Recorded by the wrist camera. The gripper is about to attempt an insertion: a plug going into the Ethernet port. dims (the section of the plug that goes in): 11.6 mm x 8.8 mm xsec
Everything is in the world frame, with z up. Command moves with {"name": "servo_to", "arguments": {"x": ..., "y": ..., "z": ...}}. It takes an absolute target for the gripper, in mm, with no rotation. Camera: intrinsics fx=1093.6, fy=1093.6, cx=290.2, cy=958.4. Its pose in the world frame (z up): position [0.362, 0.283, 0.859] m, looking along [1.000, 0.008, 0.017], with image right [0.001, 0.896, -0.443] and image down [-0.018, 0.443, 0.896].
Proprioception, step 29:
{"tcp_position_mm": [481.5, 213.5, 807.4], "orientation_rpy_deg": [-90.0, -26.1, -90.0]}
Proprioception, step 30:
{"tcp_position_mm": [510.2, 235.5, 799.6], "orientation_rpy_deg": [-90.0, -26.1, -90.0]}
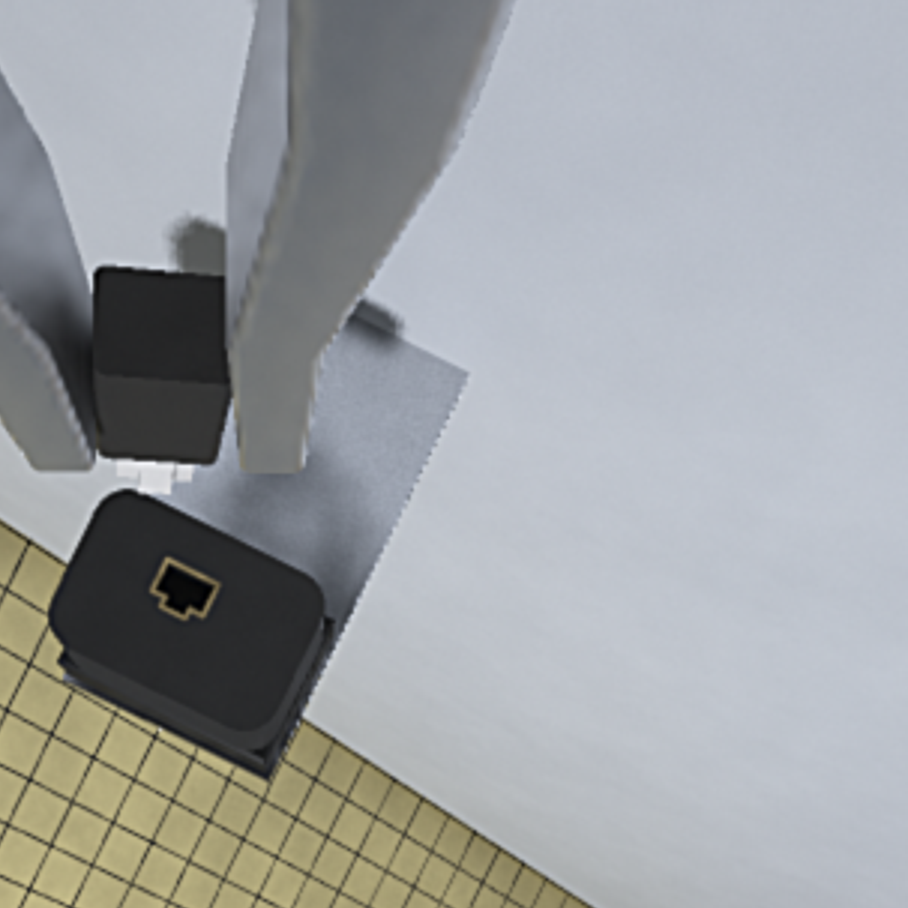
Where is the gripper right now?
[510.2, 235.5, 799.6]
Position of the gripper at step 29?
[481.5, 213.5, 807.4]
